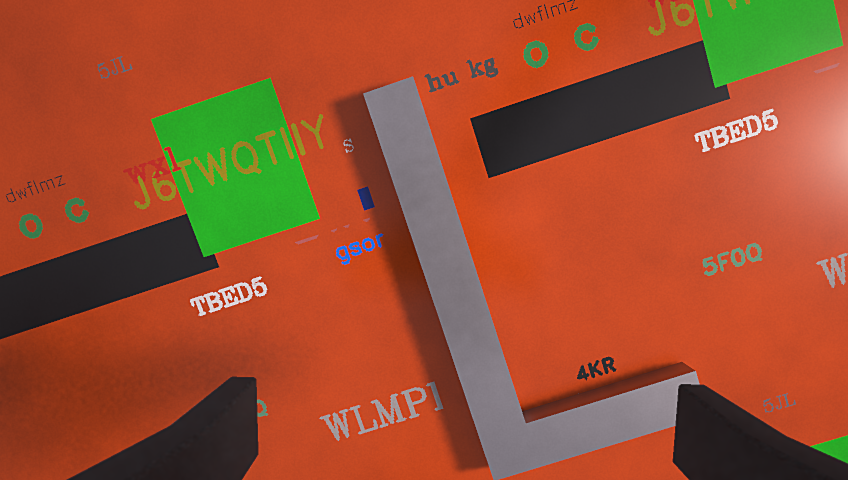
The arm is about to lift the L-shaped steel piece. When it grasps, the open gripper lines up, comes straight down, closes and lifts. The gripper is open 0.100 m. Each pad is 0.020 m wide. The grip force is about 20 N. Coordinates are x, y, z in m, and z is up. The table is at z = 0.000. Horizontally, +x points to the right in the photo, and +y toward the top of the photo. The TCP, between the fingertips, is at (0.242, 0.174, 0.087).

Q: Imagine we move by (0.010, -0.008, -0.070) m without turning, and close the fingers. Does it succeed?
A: No
